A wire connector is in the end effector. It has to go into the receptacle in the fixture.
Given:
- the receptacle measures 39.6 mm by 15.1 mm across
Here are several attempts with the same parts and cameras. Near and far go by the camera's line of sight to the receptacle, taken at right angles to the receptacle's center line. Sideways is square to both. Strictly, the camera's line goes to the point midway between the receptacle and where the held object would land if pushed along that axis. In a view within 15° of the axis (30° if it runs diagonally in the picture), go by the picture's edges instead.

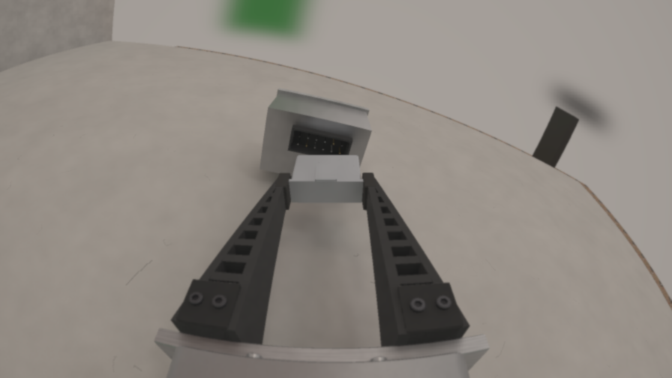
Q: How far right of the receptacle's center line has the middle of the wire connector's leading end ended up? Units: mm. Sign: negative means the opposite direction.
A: 7
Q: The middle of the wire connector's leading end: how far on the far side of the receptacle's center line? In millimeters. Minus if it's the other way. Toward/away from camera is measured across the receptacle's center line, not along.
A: 5
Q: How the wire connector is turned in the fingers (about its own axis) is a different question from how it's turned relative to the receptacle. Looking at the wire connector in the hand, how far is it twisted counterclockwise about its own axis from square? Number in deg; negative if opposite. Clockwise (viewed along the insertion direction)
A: 0
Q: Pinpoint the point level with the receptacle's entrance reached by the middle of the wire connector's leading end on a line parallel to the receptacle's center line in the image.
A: (328, 152)
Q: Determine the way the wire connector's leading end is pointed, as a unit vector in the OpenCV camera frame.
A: [0.01, -0.59, 0.81]

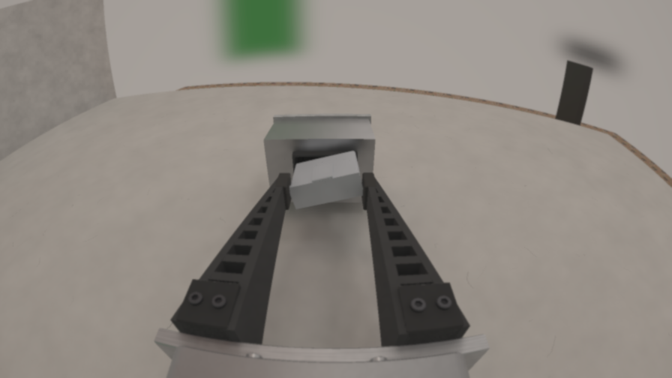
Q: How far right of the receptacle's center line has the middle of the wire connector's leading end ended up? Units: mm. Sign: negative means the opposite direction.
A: 2
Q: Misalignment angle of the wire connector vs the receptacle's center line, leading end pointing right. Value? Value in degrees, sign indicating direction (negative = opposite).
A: 0
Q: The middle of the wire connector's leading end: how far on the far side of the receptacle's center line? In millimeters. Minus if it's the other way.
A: -2
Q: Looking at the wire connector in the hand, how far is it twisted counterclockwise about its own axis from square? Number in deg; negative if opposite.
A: 14
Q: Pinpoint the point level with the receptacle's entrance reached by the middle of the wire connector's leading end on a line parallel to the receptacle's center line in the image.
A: (327, 165)
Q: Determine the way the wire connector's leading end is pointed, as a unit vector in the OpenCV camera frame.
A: [0.00, -0.53, 0.85]

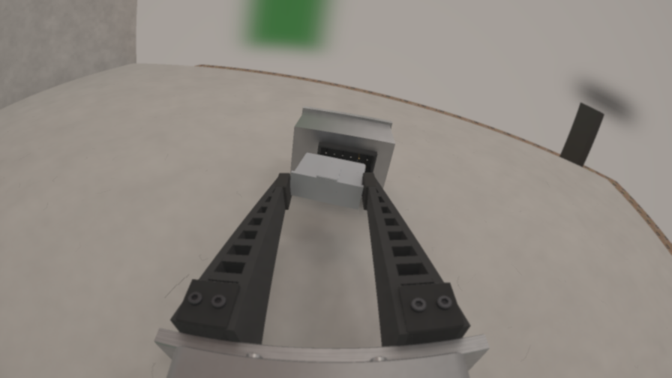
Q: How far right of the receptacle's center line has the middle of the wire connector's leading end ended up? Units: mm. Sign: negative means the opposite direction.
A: -7
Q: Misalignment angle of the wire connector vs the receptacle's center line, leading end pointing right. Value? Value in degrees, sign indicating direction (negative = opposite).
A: 5
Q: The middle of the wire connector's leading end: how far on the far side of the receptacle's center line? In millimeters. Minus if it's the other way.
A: -4
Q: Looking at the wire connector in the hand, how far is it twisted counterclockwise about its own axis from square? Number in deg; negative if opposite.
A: -8
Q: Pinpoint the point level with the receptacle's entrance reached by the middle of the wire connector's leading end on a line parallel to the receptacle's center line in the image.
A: (336, 154)
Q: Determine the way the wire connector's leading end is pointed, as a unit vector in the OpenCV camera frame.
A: [0.17, -0.50, 0.85]

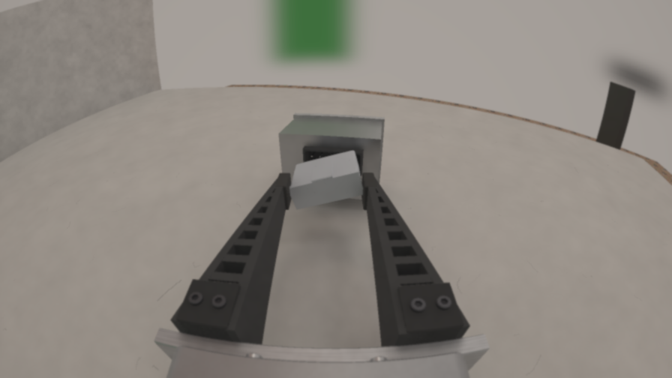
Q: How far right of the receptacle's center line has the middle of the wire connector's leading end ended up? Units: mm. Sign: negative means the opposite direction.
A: -2
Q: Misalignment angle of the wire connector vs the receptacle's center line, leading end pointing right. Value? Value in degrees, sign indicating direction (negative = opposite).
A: -9
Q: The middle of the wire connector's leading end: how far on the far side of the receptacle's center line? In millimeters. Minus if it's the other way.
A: -4
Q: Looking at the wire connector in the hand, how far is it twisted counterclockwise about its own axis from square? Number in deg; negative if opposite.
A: 15
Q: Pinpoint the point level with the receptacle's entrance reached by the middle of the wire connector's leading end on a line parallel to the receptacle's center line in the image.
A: (331, 156)
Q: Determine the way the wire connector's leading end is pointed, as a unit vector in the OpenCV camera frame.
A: [0.00, -0.53, 0.85]

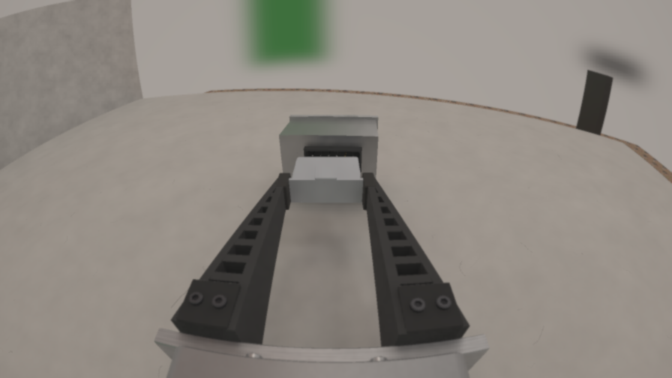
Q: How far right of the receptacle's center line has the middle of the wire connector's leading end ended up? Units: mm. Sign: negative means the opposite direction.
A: -2
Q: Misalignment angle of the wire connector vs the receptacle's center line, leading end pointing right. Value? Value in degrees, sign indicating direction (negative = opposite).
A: -5
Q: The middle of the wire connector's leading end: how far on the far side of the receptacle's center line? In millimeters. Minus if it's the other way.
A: -6
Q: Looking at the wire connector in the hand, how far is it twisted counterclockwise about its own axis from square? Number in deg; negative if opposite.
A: 0
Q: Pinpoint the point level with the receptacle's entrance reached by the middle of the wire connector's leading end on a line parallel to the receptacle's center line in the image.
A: (331, 152)
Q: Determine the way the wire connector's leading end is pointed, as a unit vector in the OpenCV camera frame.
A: [0.00, -0.53, 0.85]
